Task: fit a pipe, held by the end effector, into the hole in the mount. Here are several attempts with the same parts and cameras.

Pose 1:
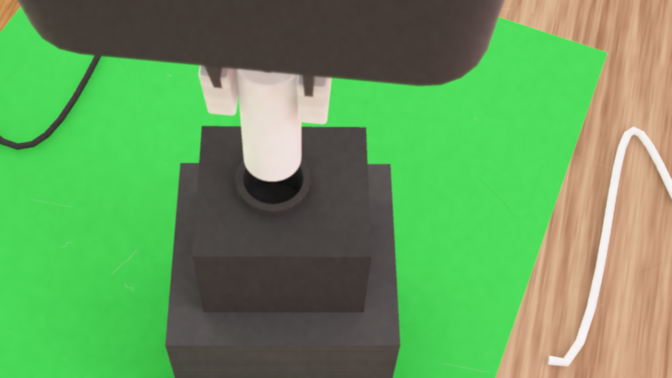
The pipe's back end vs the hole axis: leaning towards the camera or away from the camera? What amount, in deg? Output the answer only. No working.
0 deg
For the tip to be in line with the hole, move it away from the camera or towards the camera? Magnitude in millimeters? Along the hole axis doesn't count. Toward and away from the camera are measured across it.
0.0 mm
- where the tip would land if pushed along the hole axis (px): (273, 178)

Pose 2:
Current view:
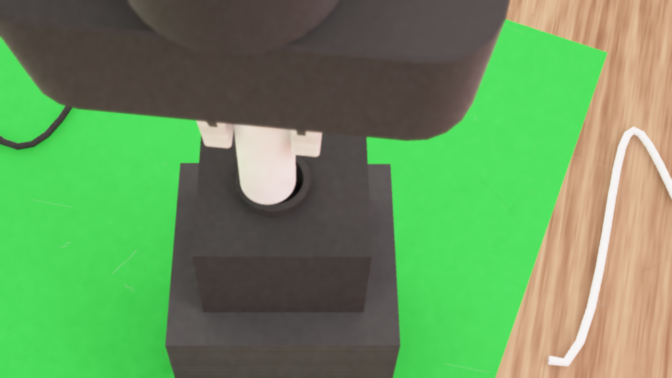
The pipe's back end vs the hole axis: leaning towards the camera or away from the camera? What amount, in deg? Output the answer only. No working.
towards, 3 deg
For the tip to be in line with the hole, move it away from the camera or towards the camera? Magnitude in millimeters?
away, 1.2 mm
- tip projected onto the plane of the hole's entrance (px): (268, 180)

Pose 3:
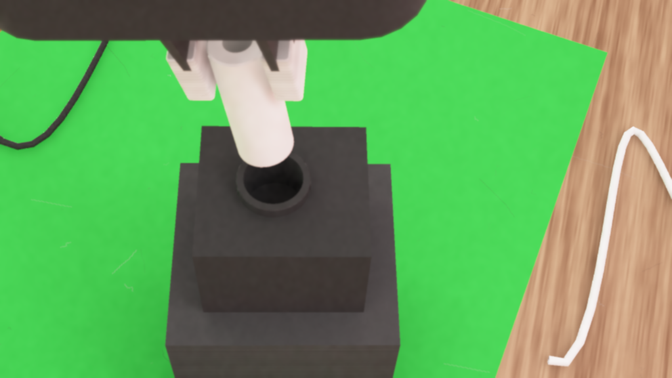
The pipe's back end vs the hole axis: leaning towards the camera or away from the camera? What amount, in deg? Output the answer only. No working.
away, 3 deg
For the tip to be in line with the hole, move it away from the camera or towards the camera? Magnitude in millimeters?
towards, 6.6 mm
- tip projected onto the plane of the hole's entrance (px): (266, 163)

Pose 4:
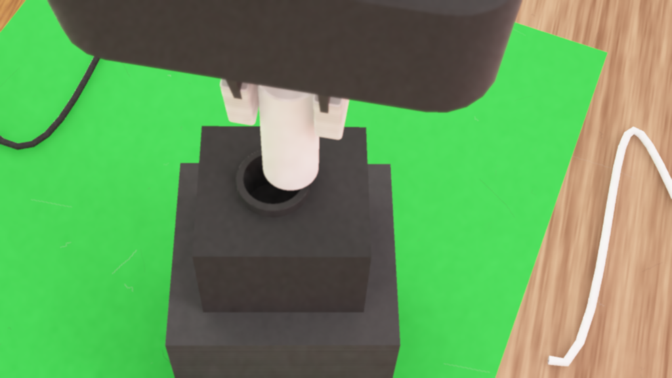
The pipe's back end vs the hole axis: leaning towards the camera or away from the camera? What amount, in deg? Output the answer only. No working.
0 deg
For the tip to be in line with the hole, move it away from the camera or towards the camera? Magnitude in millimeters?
towards, 3.1 mm
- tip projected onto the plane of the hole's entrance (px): (290, 170)

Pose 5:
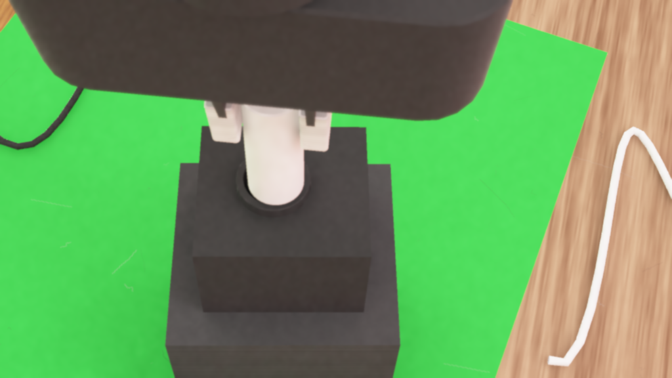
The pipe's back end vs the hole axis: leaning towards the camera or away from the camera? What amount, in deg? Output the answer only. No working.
0 deg
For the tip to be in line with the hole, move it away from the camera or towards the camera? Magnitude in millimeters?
away, 2.2 mm
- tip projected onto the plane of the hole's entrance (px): (276, 182)

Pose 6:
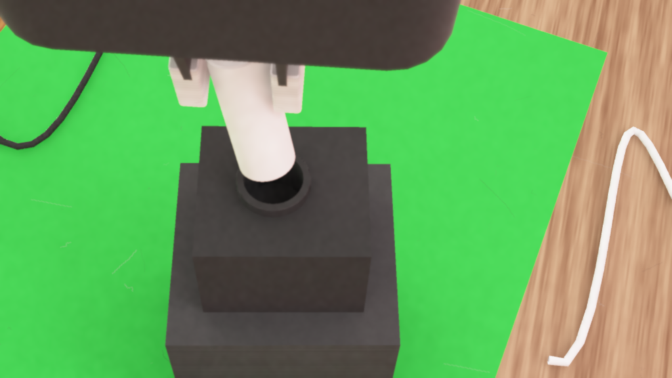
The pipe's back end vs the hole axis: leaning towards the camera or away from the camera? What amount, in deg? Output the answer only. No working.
away, 10 deg
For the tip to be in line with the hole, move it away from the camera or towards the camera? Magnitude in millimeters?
towards, 0.4 mm
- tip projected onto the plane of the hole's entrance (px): (267, 177)

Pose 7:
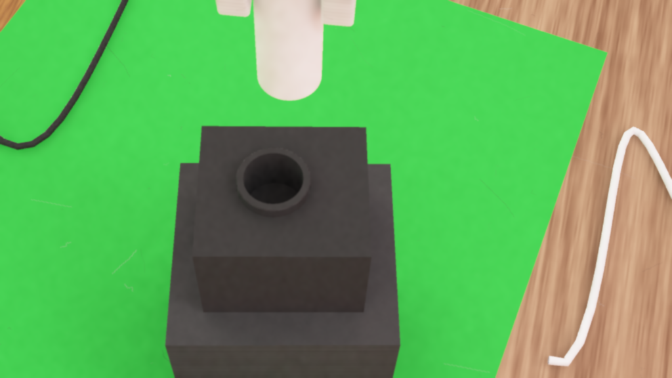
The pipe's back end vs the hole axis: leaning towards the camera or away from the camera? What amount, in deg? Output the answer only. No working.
0 deg
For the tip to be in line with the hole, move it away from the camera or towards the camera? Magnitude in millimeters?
towards, 0.6 mm
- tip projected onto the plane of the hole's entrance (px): (290, 176)

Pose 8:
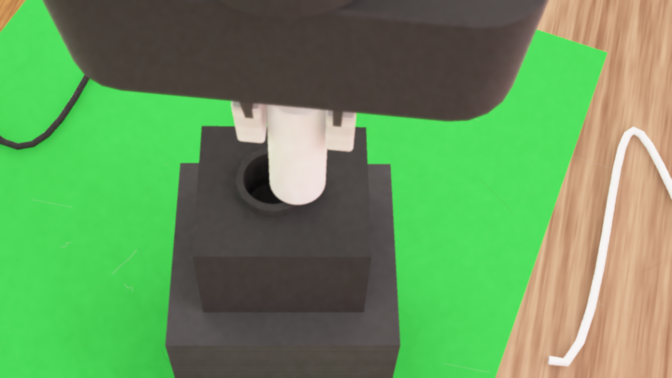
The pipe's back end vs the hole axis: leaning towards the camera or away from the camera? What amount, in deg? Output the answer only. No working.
0 deg
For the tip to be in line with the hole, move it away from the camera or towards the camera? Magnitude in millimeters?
away, 2.1 mm
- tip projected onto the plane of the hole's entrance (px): (297, 182)
